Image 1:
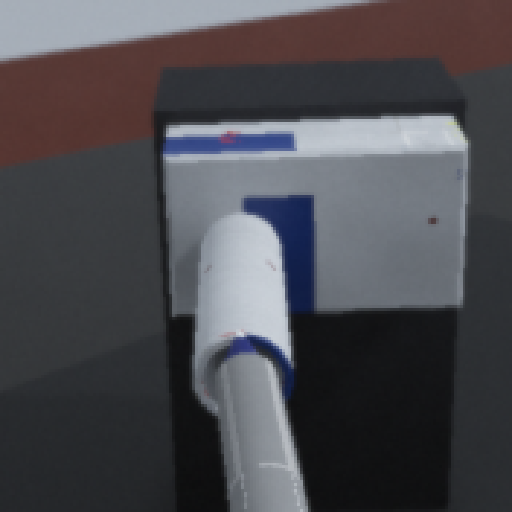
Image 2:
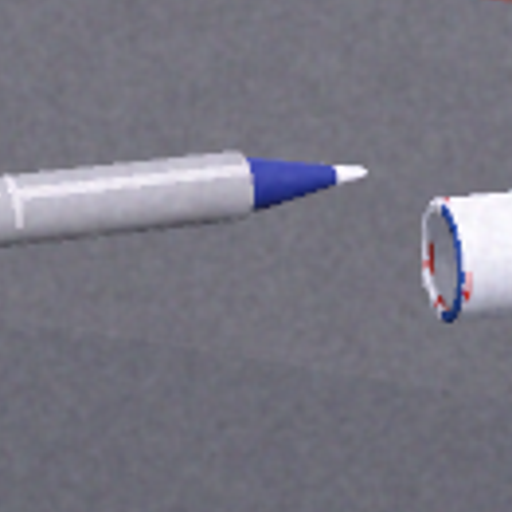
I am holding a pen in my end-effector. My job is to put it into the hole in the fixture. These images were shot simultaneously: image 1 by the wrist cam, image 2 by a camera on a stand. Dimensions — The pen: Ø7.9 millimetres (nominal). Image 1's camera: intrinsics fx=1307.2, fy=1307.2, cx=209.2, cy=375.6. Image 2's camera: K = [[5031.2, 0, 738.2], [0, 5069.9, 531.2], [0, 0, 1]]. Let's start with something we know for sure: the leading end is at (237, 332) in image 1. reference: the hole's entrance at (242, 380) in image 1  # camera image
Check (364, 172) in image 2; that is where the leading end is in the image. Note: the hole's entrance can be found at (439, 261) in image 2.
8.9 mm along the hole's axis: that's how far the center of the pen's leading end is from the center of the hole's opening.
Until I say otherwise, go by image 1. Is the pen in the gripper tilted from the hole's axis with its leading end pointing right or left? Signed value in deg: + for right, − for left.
-4
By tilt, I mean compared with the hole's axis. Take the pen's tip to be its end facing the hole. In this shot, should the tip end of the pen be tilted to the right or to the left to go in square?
It should be tilted to the right.
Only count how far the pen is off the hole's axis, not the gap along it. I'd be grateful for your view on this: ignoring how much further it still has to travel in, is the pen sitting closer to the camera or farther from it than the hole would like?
closer
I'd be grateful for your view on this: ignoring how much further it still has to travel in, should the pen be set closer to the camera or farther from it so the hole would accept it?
farther
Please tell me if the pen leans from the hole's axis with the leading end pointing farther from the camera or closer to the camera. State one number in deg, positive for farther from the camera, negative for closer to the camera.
0
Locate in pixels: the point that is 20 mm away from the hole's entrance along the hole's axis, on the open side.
(244, 447)
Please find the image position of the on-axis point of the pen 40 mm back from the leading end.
(264, 482)
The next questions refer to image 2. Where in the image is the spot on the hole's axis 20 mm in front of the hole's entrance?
(276, 278)
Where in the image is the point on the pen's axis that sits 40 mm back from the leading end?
(34, 208)
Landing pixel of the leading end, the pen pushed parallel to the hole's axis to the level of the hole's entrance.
(438, 165)
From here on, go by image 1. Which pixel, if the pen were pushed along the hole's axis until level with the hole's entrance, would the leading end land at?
(237, 307)
